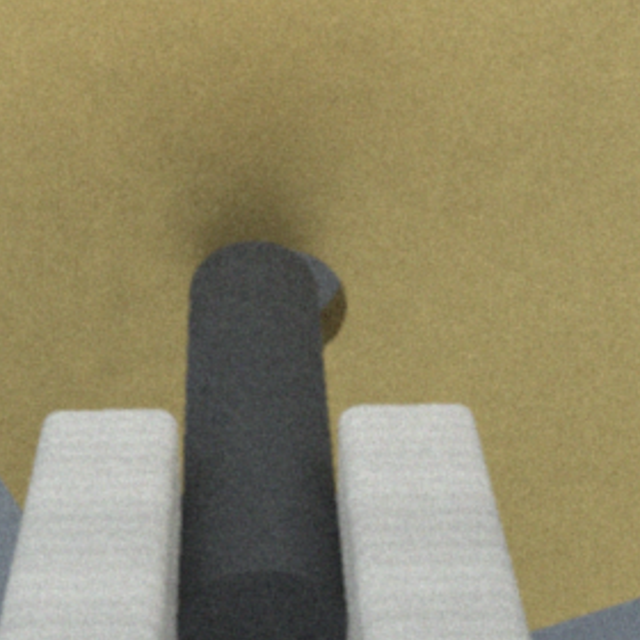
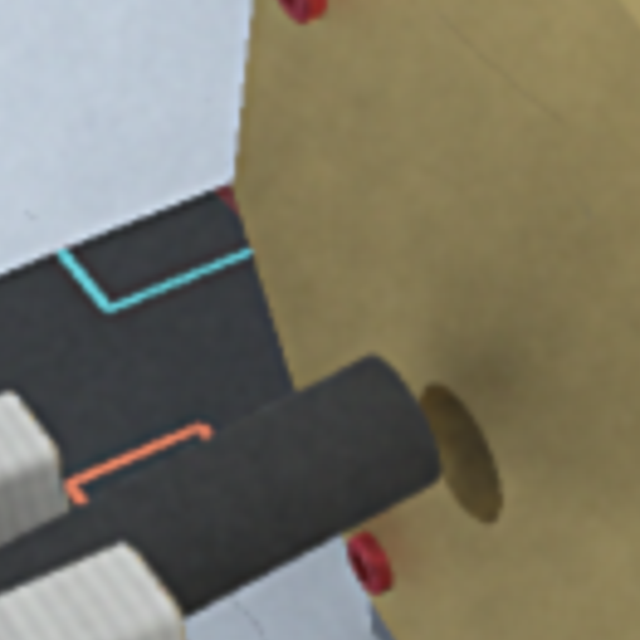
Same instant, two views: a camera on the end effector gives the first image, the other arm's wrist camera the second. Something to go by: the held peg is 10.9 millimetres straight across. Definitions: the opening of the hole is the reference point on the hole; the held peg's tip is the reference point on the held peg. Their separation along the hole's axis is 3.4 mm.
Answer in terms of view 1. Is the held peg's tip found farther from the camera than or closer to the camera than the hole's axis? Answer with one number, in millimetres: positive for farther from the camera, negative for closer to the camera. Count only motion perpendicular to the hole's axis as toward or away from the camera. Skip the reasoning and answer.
-3.4
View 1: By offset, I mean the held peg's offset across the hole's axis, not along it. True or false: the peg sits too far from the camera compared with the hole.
False
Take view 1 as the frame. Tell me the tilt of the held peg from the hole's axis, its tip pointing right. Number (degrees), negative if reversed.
0
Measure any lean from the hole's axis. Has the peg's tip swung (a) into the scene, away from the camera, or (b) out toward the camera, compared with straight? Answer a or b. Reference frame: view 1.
b
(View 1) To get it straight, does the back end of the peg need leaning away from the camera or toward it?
Toward the camera
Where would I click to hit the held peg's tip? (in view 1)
x=253, y=294
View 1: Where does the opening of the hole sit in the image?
x=281, y=307
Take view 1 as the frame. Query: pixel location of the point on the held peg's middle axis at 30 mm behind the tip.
x=260, y=555
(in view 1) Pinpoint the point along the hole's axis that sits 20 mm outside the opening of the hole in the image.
x=288, y=446
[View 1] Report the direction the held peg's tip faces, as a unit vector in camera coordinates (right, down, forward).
[-0.01, -0.55, 0.83]
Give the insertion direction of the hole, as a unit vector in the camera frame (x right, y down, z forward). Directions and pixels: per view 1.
[-0.01, -0.49, 0.87]
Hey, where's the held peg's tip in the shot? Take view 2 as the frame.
x=401, y=419
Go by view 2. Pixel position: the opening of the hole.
x=460, y=453
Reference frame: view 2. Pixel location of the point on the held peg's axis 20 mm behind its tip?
x=167, y=543
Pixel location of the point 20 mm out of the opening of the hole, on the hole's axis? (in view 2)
x=226, y=562
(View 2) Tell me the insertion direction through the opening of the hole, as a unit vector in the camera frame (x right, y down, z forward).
[0.84, -0.40, 0.36]
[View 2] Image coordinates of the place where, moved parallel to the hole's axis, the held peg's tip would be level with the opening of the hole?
x=440, y=402
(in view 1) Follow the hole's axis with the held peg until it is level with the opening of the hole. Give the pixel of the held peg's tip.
x=252, y=274
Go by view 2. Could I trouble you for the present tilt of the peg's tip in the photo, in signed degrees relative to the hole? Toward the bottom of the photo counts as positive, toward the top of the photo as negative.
-3°
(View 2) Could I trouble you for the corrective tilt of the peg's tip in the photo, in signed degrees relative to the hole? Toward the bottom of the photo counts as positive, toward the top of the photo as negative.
+3°
